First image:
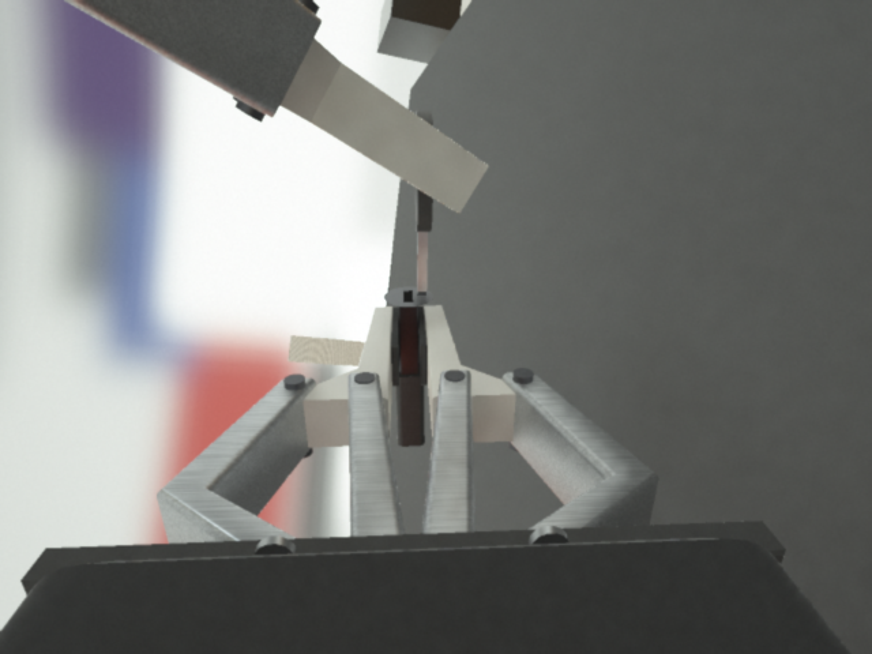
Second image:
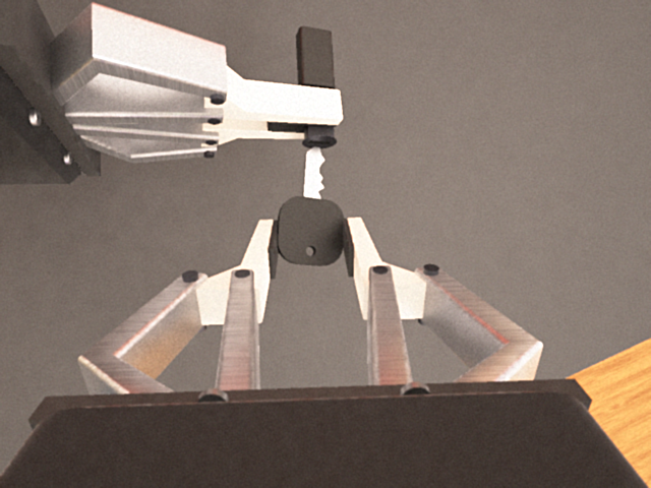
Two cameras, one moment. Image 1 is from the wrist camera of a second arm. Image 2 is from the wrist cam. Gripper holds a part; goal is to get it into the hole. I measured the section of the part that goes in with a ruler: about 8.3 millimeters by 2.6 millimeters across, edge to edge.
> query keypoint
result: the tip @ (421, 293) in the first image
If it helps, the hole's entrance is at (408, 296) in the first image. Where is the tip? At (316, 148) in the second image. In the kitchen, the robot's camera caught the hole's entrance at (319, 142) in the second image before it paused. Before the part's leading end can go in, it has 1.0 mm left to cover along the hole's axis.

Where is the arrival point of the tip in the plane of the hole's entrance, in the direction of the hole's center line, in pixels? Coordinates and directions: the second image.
(316, 145)
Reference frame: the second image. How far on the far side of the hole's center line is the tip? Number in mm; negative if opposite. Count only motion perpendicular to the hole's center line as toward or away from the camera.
3.6
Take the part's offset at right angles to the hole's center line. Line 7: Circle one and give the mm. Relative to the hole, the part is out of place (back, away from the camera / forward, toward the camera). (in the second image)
Back, away from the camera, 3.6 mm
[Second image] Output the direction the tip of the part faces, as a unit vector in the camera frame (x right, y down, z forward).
[0.06, -0.98, 0.17]
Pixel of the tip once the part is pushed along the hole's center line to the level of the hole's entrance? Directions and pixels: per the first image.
(421, 296)
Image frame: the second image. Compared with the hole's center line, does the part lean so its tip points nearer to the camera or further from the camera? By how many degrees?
1° further
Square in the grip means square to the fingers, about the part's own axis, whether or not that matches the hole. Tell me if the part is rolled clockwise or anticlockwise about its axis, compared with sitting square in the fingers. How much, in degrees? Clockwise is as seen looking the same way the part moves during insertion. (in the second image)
17° clockwise
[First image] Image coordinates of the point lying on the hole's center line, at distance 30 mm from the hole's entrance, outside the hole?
(405, 192)
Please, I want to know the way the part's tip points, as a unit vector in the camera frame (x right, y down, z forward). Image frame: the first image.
[-0.02, 0.85, 0.53]
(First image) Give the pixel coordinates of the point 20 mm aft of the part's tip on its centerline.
(422, 227)
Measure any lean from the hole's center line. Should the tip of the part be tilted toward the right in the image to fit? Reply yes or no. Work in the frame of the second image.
no
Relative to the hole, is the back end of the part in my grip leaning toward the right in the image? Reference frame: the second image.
No
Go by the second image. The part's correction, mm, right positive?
1.5 mm
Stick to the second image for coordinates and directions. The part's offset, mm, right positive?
-1.5 mm
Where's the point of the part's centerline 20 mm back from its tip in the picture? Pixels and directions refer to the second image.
(313, 194)
